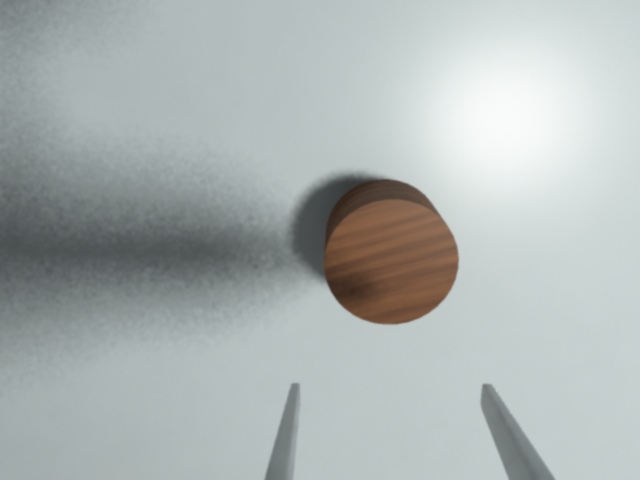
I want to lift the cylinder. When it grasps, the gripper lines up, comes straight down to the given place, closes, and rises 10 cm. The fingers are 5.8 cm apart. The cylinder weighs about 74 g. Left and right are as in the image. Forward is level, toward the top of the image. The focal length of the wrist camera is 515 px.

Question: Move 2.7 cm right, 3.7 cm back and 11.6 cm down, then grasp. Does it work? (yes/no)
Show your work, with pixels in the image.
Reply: Open fingertips: [362, 326] and [467, 326]
Their height above the table: 0.4 cm
Way in: clear.
Between the pads: nothing. They close 1.7 cm to the side of it.
Answer: no

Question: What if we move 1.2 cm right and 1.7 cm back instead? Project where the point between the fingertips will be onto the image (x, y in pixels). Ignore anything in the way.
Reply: [425, 439]

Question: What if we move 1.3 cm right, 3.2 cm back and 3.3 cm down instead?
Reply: [410, 413]

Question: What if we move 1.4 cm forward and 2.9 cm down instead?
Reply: [383, 312]
